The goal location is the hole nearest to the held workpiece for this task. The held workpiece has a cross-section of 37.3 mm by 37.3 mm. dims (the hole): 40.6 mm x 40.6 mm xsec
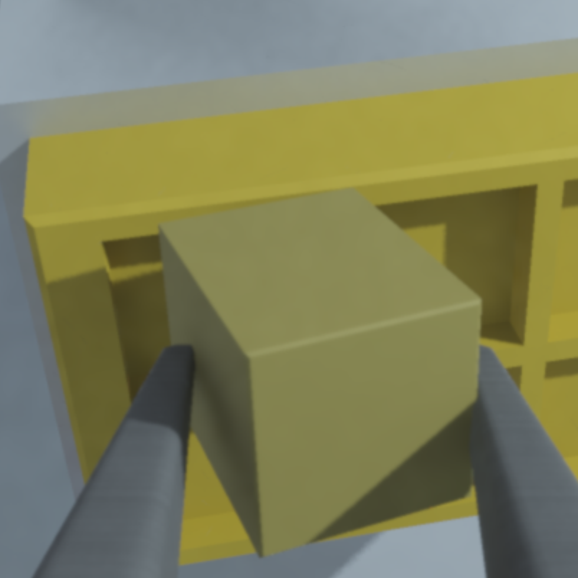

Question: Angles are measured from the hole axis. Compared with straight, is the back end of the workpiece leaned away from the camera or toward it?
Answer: Toward the camera
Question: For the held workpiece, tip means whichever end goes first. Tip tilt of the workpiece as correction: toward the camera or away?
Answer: As correction, the tip should be tilted 4° toward the camera.
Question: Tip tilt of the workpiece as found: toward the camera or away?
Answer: As found, the tip is tilted 4° away from the camera.
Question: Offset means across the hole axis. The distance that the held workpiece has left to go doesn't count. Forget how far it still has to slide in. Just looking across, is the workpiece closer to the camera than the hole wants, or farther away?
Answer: closer
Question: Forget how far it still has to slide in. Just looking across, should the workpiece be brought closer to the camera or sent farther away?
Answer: farther away
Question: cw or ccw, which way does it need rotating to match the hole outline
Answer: ccw
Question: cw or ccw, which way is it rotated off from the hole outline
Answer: cw
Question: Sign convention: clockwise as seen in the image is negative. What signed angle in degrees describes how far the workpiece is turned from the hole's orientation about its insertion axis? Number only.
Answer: -2
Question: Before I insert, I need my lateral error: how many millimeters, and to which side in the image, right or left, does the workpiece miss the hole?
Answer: 9.5 mm, right
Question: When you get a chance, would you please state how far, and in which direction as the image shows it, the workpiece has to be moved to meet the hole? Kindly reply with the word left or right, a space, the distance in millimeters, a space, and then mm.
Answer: left 9.5 mm
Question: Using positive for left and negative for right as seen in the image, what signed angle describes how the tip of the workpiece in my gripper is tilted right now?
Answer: 12°
